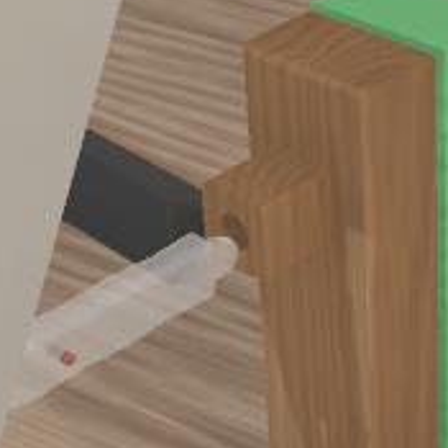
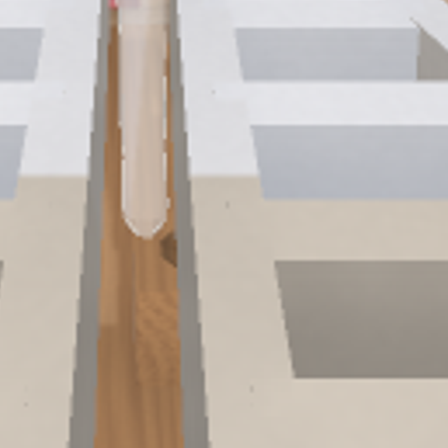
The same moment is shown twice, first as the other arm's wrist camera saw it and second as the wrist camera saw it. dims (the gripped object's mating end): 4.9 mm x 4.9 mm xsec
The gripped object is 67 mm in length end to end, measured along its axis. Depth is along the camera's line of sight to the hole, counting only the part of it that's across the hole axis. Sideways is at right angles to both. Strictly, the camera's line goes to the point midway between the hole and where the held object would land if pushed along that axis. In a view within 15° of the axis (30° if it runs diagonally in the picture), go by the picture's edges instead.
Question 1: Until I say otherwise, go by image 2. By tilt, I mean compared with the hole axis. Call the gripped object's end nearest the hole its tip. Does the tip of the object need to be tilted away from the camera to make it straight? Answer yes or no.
no
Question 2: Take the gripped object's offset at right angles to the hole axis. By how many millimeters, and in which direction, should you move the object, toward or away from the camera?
1.9 mm away from the camera
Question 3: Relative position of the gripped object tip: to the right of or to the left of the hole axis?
left
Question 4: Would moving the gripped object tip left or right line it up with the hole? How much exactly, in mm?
right, 4.4 mm
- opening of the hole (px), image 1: [233, 232]
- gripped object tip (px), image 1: [231, 248]
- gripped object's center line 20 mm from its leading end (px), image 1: [113, 314]
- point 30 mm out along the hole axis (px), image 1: [55, 335]
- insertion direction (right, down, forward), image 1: [0.64, -0.37, 0.67]
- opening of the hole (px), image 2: [183, 248]
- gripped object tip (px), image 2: [145, 226]
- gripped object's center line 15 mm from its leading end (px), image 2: [143, 116]
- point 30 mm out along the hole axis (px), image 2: [186, 21]
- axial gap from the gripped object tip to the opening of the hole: 4.7 mm
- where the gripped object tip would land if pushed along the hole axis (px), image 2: [145, 261]
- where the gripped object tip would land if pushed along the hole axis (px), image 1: [257, 233]
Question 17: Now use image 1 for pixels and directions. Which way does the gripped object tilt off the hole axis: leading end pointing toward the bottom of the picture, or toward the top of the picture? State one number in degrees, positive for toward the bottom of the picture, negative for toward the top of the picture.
1
